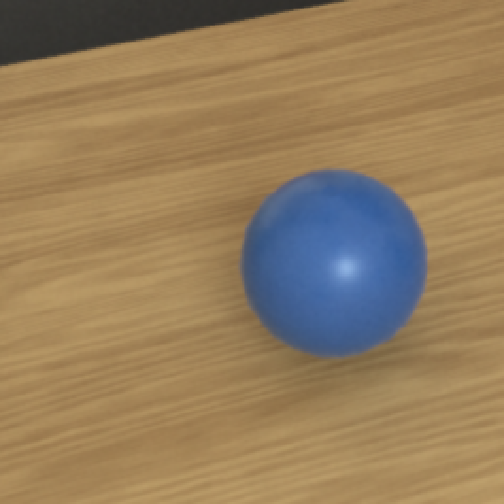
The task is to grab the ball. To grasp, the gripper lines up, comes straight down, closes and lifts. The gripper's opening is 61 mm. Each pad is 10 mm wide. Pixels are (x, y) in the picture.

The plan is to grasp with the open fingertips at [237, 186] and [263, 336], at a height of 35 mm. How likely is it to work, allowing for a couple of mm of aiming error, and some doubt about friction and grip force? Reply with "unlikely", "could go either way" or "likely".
unlikely
